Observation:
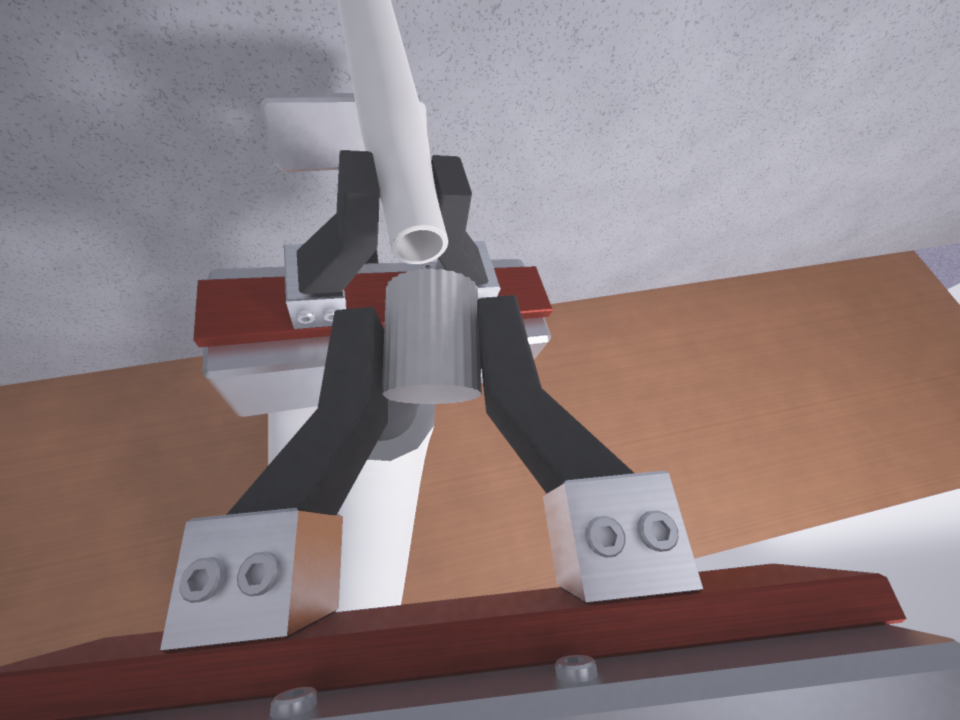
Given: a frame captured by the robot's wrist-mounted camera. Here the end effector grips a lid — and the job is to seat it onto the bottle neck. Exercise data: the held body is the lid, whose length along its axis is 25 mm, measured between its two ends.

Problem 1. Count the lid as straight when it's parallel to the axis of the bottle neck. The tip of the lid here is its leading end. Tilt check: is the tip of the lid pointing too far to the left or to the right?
right

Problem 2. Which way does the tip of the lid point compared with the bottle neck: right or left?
Right

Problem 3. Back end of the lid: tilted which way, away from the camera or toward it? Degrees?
Away from the camera, 6°

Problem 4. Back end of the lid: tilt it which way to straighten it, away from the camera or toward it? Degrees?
Toward the camera, 6°

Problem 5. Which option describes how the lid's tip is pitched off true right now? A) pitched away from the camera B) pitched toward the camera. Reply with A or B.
B
